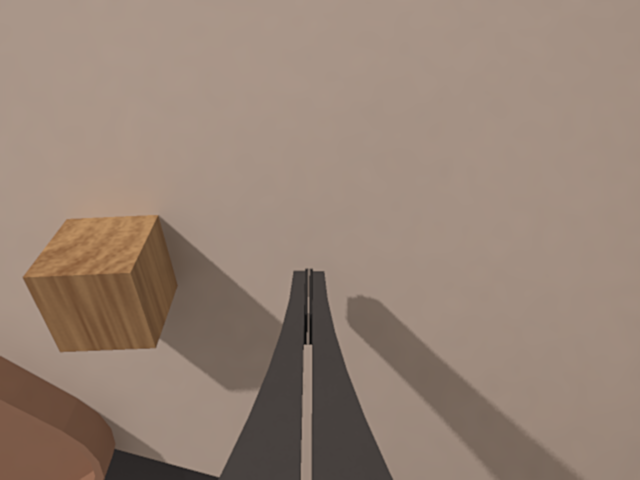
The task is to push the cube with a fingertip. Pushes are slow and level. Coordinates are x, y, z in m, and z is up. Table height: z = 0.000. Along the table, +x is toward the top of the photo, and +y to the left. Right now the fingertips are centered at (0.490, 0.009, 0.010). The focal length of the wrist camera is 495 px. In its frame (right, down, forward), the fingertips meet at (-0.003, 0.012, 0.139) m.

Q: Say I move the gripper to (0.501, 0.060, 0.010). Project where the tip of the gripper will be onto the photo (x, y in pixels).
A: (115, 253)

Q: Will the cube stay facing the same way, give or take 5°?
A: No

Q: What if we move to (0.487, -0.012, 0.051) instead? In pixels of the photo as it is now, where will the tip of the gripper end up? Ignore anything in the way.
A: (405, 411)

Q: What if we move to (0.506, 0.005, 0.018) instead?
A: (322, 252)

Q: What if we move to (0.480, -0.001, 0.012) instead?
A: (341, 312)
